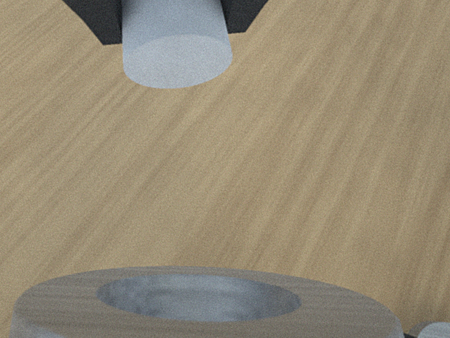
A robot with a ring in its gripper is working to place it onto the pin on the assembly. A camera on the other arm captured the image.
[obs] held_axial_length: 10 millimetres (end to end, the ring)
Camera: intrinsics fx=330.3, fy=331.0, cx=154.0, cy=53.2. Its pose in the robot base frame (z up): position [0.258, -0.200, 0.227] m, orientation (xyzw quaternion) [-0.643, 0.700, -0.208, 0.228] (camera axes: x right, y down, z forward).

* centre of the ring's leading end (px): [195, 291]
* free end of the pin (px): [177, 65]
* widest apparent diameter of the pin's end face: 110 px
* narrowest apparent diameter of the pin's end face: 52 px
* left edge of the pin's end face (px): [124, 71]
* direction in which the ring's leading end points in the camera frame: [0.01, -0.90, 0.43]
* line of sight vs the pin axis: 62°
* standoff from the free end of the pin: 32 mm
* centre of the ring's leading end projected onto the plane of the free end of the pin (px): [169, 59]
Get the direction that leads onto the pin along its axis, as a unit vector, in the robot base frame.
[1.00, 0.00, 0.09]
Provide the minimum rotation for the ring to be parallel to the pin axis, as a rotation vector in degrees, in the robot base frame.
[0, 5, 5]
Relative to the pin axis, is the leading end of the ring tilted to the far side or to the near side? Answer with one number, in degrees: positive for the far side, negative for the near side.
-5
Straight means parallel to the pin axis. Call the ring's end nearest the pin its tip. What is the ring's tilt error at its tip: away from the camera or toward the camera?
The tip is off by 5° toward the camera.
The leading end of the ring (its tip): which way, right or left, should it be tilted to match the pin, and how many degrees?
Left, 6°
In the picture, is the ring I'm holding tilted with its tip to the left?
No
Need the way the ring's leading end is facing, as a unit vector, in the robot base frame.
[0.98, -0.09, 0.18]
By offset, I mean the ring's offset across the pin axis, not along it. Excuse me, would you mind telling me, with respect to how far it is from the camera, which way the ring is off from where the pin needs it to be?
Too near the camera
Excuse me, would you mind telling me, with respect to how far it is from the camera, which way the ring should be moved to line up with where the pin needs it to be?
Farther from the camera
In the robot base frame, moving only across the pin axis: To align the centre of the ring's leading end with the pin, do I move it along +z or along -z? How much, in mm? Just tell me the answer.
2 mm -z
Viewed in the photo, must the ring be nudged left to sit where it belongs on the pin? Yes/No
No
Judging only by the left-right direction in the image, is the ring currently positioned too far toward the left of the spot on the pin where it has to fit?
Yes
